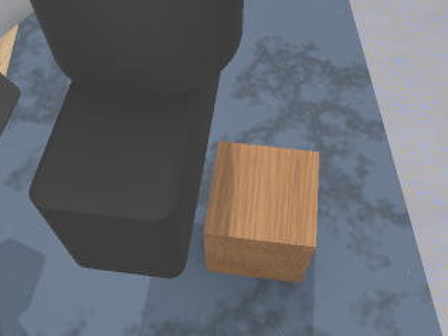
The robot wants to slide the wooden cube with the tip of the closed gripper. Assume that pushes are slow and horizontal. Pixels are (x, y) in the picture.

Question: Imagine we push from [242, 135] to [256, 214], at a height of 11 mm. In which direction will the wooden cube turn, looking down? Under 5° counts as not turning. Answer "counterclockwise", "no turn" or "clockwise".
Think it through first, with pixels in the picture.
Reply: In the picture, it goes mostly down.
The center of mass is at [260, 213]. Projected to the push's height, it's at [258, 226].
The push's line passes through the center of mass.
Pushing down, through the center of mass, slides it with almost no turn.
Answer: no turn
